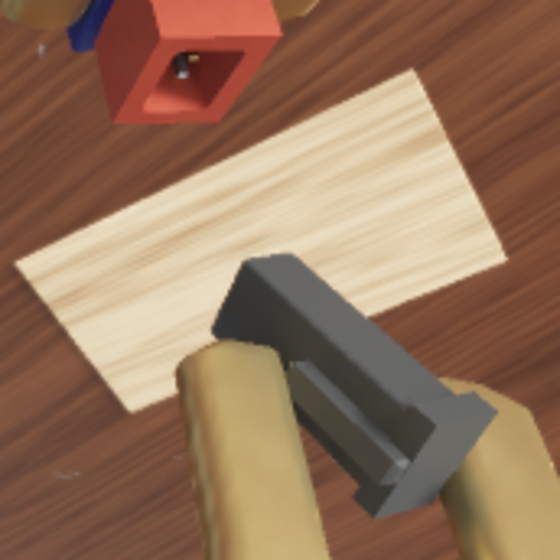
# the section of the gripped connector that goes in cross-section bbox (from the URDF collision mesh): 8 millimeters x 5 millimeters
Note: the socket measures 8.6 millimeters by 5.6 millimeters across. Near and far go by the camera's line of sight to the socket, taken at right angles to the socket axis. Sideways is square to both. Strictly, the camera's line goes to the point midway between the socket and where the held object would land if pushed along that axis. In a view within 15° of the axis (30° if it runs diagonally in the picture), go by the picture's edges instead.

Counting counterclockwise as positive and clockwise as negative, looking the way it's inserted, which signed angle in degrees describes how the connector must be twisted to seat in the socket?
10°
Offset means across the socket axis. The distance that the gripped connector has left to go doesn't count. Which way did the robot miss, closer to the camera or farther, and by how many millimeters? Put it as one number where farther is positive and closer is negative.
+9.0 mm
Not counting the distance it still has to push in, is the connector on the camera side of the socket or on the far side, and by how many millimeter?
On the far side, 9.0 mm.
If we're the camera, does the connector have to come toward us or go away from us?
toward us
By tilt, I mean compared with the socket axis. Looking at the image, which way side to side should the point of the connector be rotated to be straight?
Right
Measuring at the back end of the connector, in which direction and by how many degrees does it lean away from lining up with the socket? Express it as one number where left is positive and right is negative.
-26°
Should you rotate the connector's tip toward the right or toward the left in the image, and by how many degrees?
Toward the right, 26°
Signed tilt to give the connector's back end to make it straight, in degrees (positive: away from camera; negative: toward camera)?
+13°
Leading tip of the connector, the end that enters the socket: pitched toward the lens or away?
Away
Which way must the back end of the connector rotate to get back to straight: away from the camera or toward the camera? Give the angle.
Away from the camera, 13°
